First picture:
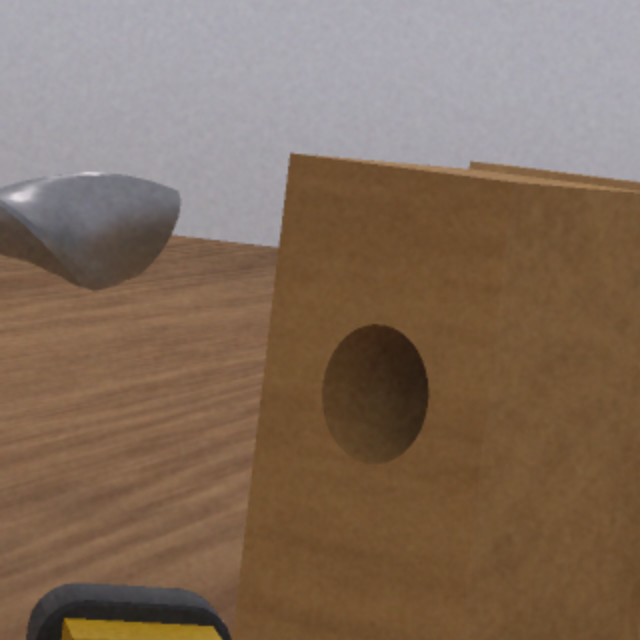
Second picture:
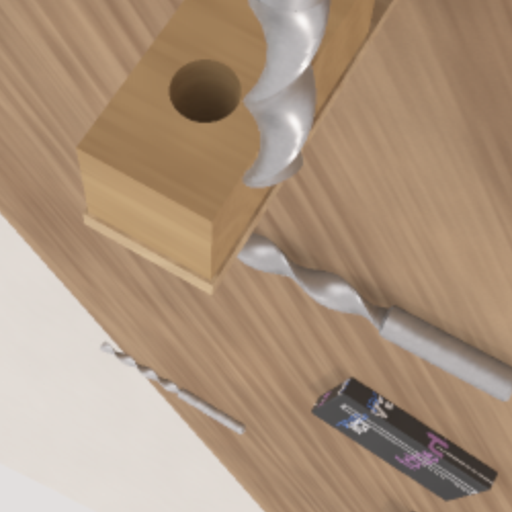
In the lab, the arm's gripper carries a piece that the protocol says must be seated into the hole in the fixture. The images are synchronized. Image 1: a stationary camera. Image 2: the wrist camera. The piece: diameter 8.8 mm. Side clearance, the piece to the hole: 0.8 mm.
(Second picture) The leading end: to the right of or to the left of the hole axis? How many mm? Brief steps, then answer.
Leading end at (273, 170), hole at (205, 90)
Gap along the axis ≈ 8.8 mm
Pushed straight in, it lands at (270, 197)
Its miss has a component of 69.8 px right
Scale that way ≈ 7.07 px/mm
Offset = 69.8 / 7.07 = 9.9 mm
Answer: Right, 9.9 mm
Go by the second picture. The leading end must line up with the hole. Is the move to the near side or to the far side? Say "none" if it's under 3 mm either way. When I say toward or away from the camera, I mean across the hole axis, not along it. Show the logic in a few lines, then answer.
The second picture: leading end at (273, 170), hole at (205, 90)
The first picture: leading end at (147, 234), hole at (374, 394)
Let g be the gap along the axis, d the offset away from the second picture's camera, and s the offset to the right in the second picture
s ≈ 9.9 mm
In the second picture it looks -10.6 mm out along the axis: 0.49 g + 0.87 d - 0.05 s = -10.6
In the first picture it looks 17.0 mm out along the axis: 0.66 g - 0.26 d + 0.71 s = 17.0
Solving: g = 8.6 mm, d = -16.5 mm
Answer: Far side
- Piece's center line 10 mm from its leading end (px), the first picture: (47, 229)
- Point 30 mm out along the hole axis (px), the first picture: (73, 396)
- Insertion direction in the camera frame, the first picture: [0.51, 0.07, 0.86]
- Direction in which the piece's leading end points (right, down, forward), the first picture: [0.50, 0.07, 0.86]
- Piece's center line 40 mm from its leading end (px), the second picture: (288, 6)
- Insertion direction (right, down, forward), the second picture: [-0.05, 0.49, 0.87]
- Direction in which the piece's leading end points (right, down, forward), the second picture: [-0.05, 0.49, 0.87]
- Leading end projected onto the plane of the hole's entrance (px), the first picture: (230, 238)
